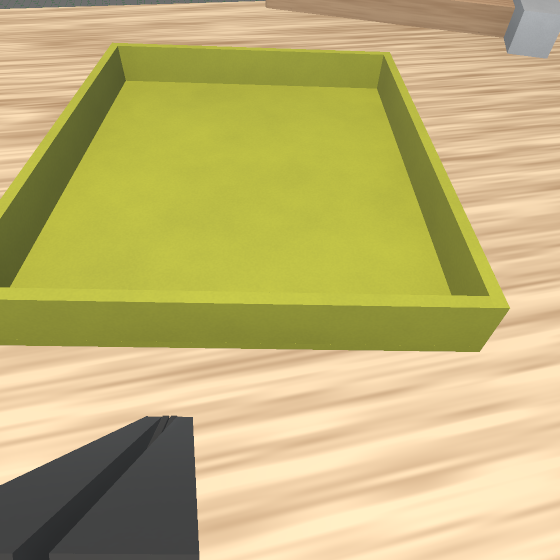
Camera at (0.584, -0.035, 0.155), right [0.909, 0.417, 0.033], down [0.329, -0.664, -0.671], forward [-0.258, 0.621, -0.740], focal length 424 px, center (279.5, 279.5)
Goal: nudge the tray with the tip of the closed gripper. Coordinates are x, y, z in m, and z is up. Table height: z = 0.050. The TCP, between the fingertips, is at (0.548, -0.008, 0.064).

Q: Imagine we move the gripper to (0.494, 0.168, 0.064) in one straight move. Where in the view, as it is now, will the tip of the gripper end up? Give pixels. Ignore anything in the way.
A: (279, 77)

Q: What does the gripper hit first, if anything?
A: The tray
